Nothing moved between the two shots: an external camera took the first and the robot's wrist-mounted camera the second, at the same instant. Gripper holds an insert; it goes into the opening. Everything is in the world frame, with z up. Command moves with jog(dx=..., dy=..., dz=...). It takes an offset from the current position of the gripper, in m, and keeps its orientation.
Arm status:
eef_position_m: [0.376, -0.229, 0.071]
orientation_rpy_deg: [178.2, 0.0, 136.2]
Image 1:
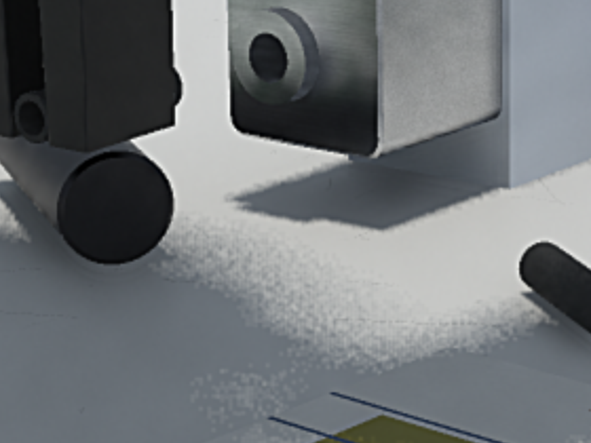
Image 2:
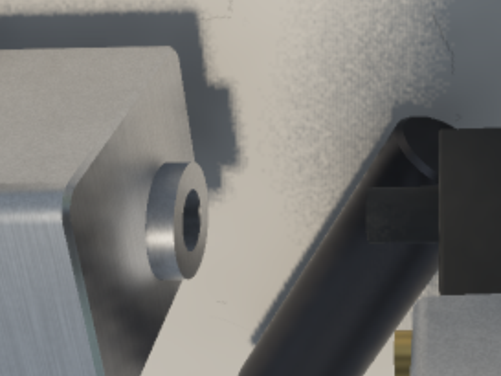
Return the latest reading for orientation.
[178.2, 0.0, 136.2]
